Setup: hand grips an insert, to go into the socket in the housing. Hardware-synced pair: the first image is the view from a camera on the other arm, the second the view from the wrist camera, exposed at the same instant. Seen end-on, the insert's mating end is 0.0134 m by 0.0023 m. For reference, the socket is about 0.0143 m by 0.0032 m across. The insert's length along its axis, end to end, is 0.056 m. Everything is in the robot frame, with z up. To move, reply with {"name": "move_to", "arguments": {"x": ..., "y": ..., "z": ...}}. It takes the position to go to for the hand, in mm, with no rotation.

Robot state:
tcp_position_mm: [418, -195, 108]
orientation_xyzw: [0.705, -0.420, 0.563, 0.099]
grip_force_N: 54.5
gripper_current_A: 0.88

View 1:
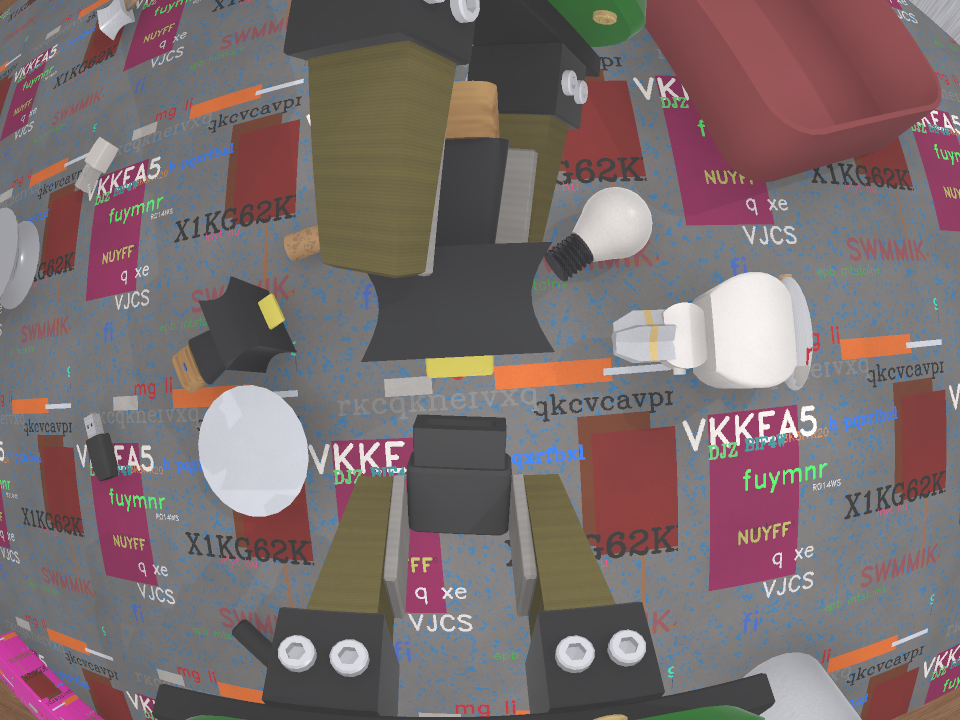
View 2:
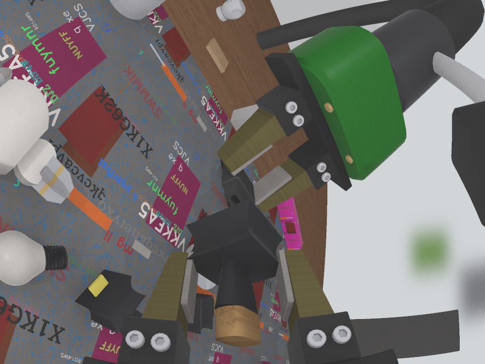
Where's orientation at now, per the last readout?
[0.705, -0.420, 0.563, 0.099]
